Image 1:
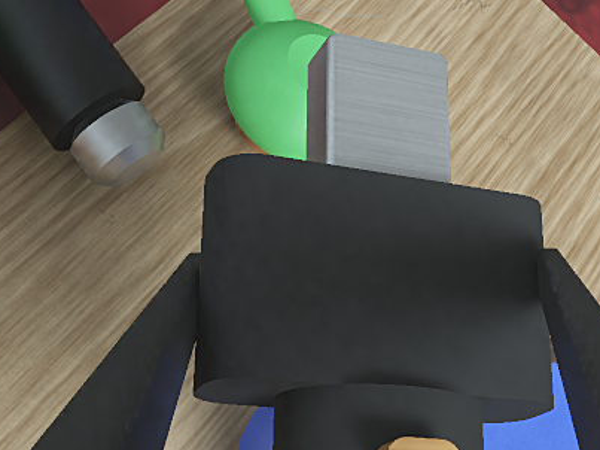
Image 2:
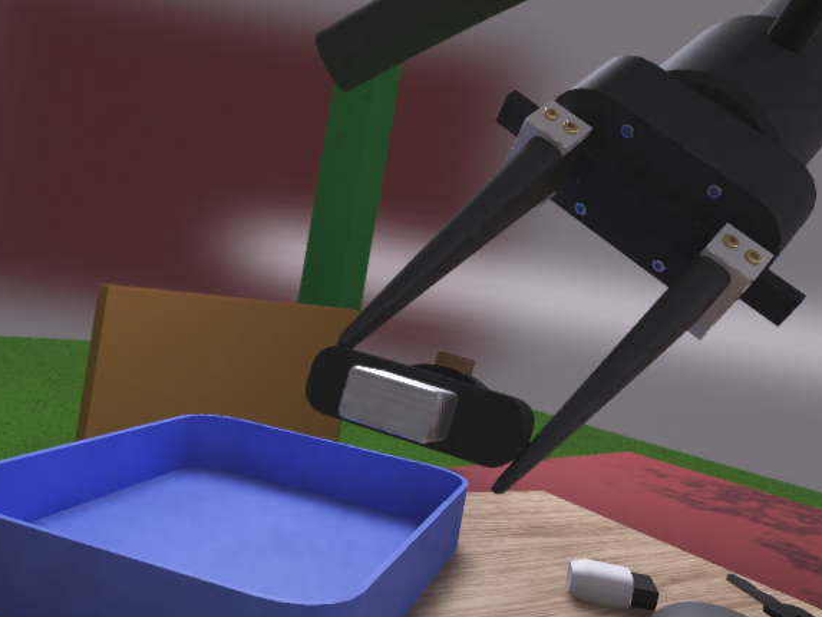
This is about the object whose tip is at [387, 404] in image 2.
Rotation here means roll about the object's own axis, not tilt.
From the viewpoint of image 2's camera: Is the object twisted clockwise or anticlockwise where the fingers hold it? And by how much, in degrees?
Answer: anticlockwise, 23.5°
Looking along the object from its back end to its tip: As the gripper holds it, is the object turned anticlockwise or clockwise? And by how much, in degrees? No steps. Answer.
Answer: clockwise, 23.5°
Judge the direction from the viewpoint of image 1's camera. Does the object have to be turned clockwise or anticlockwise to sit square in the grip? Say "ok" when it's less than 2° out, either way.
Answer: anticlockwise
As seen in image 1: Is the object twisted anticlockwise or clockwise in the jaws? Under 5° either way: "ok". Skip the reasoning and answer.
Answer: clockwise
